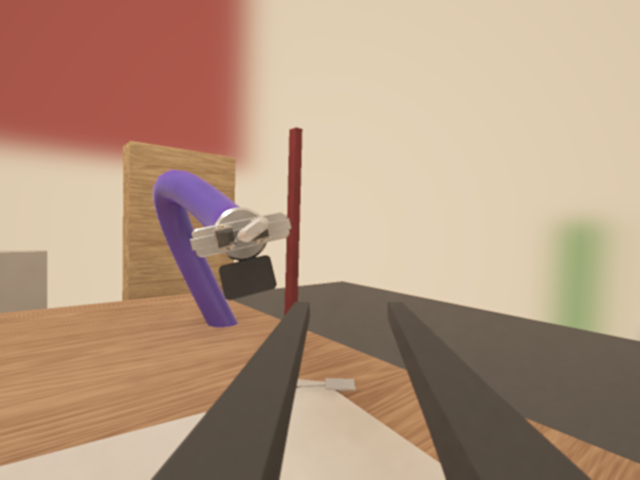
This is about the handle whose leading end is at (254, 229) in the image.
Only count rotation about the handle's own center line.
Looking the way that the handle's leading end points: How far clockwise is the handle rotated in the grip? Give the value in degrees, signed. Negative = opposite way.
24
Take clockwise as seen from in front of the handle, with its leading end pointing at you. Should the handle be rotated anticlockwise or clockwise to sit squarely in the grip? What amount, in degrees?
Clockwise, 24°
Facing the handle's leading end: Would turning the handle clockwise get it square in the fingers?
Yes
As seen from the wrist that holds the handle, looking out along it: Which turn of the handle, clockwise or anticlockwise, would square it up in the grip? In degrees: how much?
Anticlockwise, 24°
